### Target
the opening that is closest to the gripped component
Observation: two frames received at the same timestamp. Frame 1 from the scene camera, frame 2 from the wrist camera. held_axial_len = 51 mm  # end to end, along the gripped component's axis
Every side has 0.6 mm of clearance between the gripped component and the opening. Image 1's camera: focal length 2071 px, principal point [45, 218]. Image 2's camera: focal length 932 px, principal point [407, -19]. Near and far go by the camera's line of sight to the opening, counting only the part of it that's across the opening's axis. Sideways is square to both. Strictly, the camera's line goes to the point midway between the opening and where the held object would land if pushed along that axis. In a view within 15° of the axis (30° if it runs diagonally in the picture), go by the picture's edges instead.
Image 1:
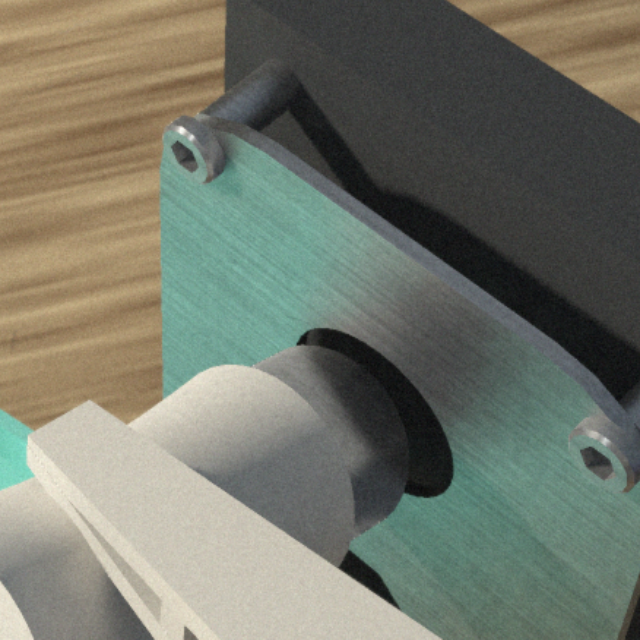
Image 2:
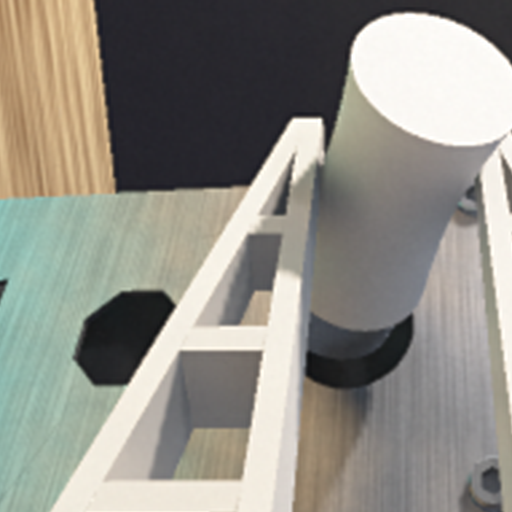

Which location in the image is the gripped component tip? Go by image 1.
[332, 434]
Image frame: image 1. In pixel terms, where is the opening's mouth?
[372, 413]
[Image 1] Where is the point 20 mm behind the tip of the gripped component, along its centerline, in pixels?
[198, 511]
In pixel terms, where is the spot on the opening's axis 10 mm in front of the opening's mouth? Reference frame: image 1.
[301, 475]
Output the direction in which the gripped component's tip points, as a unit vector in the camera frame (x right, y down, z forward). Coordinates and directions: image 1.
[0.70, -0.28, 0.66]
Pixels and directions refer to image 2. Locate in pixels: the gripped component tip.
[335, 304]
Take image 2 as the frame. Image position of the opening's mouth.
[350, 327]
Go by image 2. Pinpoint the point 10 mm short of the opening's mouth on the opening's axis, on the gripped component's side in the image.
[342, 289]
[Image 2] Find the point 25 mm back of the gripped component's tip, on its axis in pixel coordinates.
[380, 204]
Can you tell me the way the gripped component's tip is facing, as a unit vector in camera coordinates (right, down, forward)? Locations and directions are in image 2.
[-0.30, 0.76, 0.58]
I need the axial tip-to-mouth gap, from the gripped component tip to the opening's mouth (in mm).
3.4
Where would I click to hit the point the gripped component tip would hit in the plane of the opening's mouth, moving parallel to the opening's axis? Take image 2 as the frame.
[338, 317]
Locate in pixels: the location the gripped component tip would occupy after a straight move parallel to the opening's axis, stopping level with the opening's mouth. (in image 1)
[356, 413]
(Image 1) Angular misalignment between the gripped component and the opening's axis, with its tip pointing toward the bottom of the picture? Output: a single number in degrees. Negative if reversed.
8
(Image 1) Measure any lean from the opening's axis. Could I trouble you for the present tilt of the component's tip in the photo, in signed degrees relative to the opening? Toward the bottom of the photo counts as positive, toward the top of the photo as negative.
+8°
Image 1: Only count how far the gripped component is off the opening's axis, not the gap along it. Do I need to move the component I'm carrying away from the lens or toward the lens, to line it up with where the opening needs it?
I need to move it toward the lens.
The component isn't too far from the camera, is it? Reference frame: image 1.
Yes, it is.
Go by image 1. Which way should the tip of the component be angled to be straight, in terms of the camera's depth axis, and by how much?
Toward the camera, 20°
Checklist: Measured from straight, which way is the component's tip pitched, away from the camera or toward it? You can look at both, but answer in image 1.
The tip is pitched 20° away from the camera.
